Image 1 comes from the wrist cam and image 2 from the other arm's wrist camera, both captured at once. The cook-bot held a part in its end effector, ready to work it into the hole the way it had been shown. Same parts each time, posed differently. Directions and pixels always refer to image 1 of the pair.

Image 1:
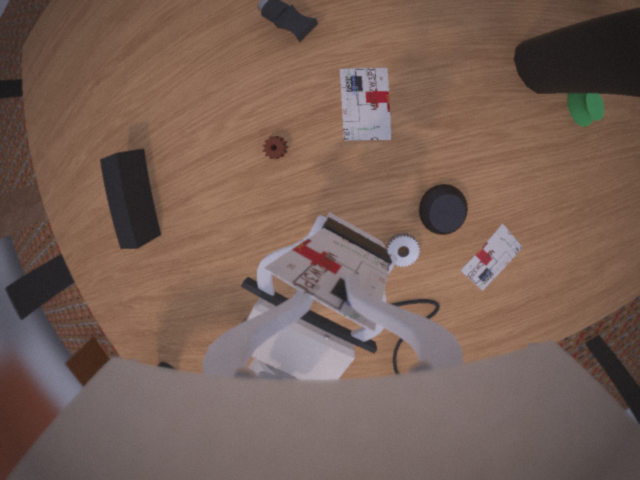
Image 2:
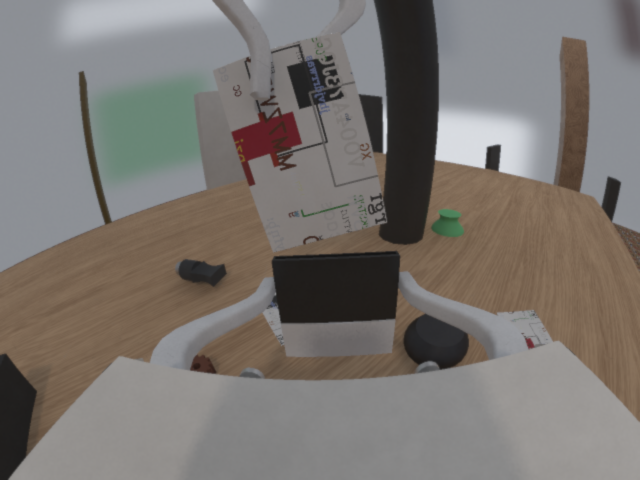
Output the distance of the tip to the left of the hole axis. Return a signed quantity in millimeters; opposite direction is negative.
1

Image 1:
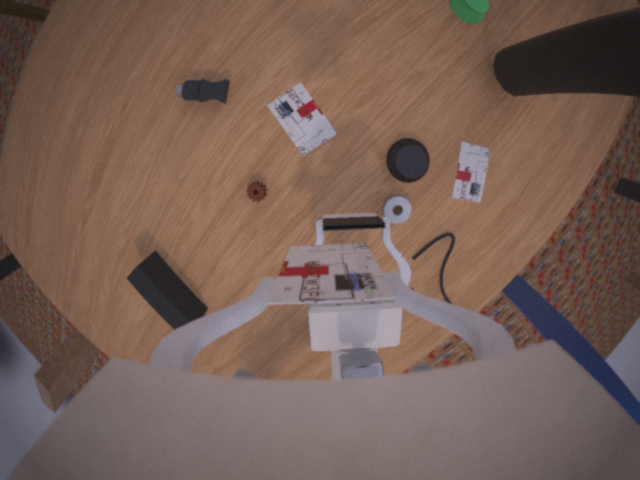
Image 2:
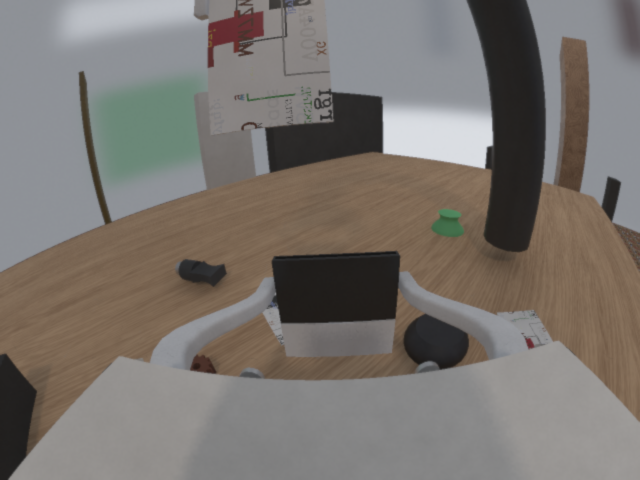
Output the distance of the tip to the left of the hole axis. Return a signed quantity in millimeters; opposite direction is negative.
25
